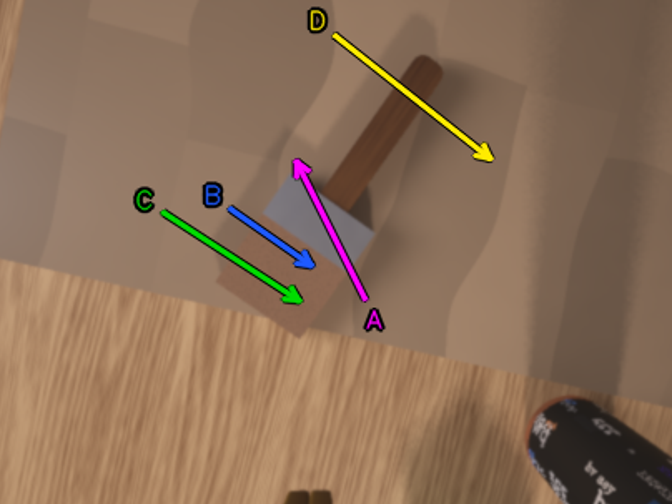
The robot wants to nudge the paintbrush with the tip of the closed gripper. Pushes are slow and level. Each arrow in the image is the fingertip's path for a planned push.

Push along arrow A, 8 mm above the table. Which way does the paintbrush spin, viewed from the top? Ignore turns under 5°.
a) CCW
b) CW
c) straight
b
